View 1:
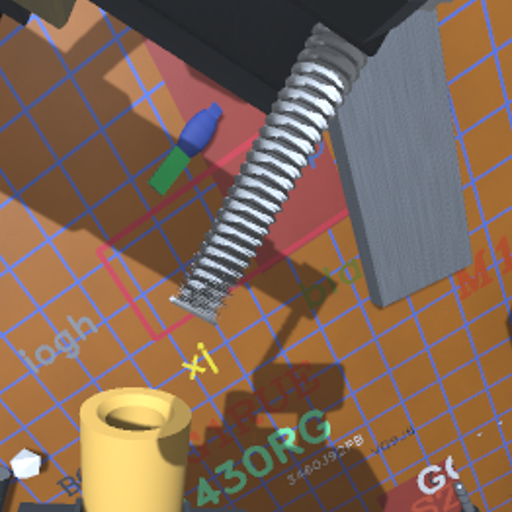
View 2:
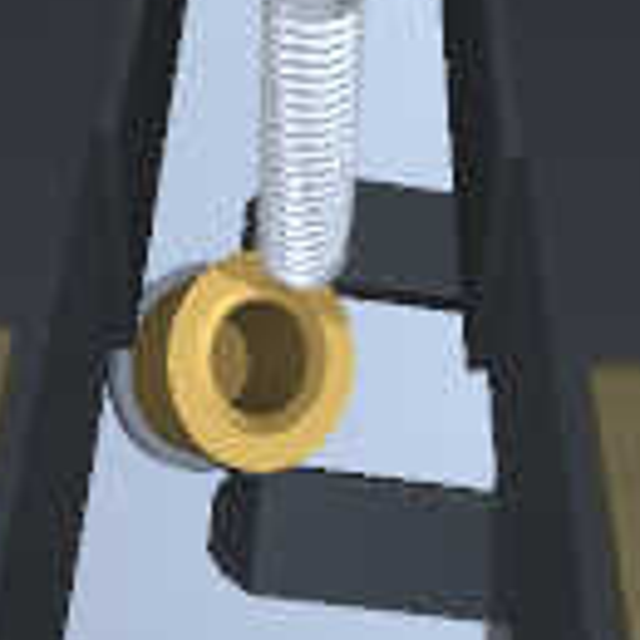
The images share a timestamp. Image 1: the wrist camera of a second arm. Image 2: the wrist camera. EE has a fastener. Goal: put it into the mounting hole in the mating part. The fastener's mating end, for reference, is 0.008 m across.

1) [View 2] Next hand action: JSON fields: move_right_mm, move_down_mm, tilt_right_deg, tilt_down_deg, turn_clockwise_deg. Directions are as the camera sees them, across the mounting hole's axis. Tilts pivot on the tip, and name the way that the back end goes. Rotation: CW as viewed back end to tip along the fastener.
{"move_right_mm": -0.5, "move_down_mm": 7.6, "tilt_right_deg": 9, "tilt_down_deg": 28, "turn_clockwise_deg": 0}
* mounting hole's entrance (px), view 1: [135, 411]
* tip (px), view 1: [192, 313]
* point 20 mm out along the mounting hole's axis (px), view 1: [139, 283]
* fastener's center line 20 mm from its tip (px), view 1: [267, 176]
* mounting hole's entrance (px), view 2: [262, 355]
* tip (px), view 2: [303, 247]
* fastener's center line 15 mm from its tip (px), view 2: [308, 133]
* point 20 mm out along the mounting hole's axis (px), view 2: [309, 349]
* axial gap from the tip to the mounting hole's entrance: 15.8 mm
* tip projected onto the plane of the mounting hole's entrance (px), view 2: [267, 262]
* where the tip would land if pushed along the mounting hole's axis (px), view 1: [183, 411]
